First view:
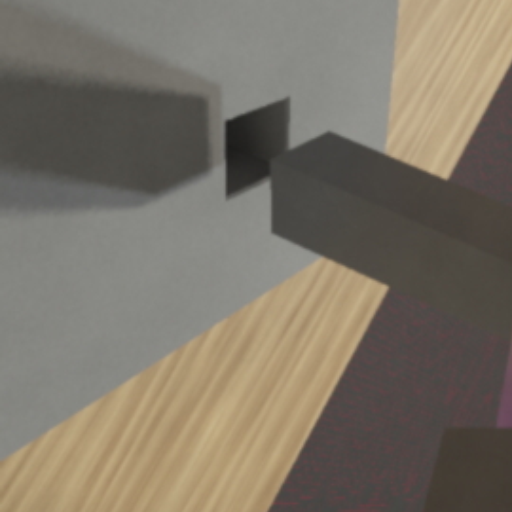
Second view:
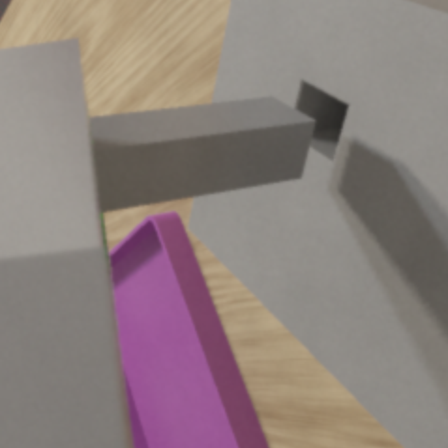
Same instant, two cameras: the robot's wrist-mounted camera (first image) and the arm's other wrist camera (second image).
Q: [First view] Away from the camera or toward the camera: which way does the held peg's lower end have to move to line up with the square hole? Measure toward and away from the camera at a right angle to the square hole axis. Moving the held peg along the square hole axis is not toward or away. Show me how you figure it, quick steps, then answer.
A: The first view: tip at (300, 181), square hole at (258, 147)
The second view: tip at (286, 136), square hole at (316, 121)
Let g be the gap along the axis, d the offset away from the first view's camera, and s the offset downward in the first view
s ≈ 2.4 mm
In the first view it looks 7.9 mm out along the axis: 0.8 g + 0.6 d - 0.01 s = 7.9
In the second view it looks 2.5 mm across the axis (down is positive): -0.92 d - 0.4 s = 2.5
Solving: g = 12.7 mm, d = -3.8 mm
=> away

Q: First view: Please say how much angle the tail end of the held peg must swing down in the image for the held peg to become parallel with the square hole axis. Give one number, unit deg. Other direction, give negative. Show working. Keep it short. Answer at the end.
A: Tip at (300, 181)
30 mm back along its center line: (456, 249)
If it were straight, that would be at (456, 248)
The difference has a component of 0.2 px down in the image
At about 6.37 px/mm, that's 0.2 / 6.37 = 0.0 mm
Its tail end leans asin(0.0 / 30) = 0° that way
=> 0

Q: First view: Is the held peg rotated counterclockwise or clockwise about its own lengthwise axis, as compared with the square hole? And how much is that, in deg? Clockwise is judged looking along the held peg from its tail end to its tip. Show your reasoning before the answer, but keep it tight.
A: Across its tip, its midline runs from (300, 216) to (301, 144)
Matched to the square hole, that would run from (299, 216) to (301, 143)
So it's rolled about 1° counterclockwise
=> counterclockwise, 1 deg
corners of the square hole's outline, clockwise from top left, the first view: (226, 121), (288, 98), (286, 169), (228, 197)
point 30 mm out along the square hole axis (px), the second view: (209, 135)
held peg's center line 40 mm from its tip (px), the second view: (126, 159)
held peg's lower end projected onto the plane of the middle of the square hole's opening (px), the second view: (330, 130)
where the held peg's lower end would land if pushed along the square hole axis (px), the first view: (239, 154)
